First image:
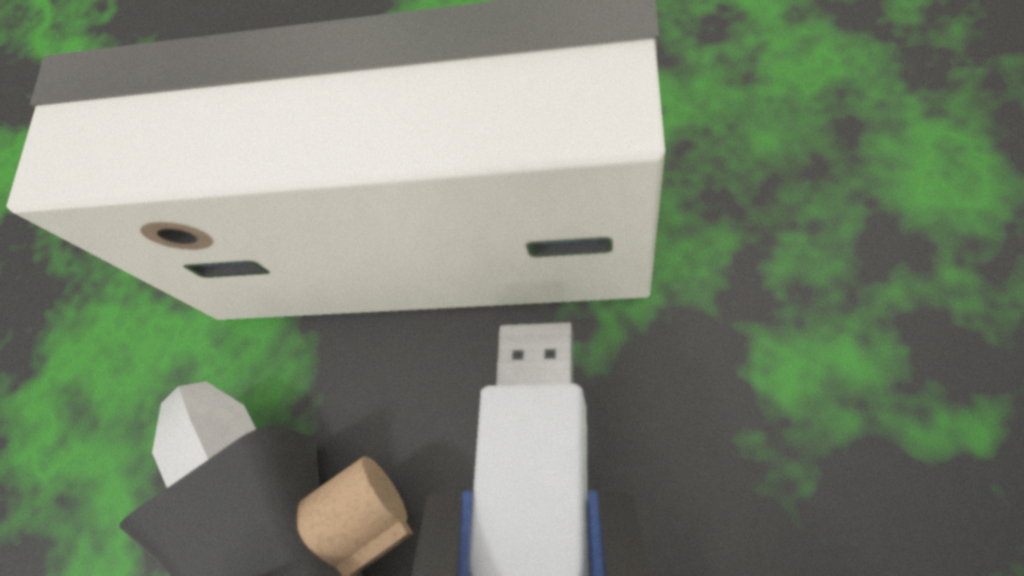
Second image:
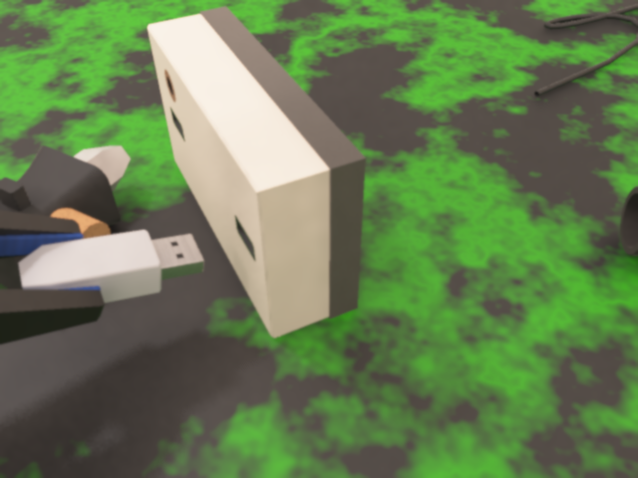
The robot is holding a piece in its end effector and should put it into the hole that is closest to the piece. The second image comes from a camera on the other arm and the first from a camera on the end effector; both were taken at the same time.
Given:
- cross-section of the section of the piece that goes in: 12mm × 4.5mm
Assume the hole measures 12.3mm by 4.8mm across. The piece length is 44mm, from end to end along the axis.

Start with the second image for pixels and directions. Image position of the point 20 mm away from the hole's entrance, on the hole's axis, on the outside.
(173, 261)
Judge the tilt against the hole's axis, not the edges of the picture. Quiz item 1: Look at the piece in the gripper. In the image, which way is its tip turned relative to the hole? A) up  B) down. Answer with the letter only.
B
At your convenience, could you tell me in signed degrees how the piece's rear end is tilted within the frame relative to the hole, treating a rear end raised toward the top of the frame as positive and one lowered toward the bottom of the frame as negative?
+8°
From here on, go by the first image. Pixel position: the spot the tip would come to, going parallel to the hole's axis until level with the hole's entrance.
(536, 262)
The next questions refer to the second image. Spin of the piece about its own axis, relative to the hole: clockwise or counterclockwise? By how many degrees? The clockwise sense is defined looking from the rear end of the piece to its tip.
Counterclockwise, 1 degree
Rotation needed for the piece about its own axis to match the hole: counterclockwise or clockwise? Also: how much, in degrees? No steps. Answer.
Clockwise, 1 degree
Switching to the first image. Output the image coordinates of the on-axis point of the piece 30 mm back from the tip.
(531, 512)
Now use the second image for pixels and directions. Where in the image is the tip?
(197, 252)
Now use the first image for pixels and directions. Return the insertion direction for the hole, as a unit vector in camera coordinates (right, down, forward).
[0.00, -0.94, 0.35]
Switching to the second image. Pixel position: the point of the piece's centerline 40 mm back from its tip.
(41, 280)
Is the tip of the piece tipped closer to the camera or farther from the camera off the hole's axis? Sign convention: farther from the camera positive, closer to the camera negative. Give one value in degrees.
7
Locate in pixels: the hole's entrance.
(245, 237)
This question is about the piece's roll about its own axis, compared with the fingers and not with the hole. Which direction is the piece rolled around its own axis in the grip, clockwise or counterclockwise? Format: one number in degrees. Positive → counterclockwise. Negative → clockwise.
10
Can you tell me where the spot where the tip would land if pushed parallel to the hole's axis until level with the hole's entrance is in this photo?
(238, 238)
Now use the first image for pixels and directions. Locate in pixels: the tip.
(536, 329)
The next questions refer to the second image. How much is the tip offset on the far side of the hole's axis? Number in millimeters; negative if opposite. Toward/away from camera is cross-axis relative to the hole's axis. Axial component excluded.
8.6
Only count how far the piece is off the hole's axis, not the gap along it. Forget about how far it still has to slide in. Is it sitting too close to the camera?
No
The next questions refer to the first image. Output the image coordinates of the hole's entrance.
(569, 247)
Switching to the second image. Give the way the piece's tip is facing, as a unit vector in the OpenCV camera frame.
[0.89, -0.16, 0.43]
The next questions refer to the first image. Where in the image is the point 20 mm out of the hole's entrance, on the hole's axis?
(573, 364)
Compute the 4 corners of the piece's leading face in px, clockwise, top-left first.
(499, 324), (570, 321), (573, 334), (504, 336)
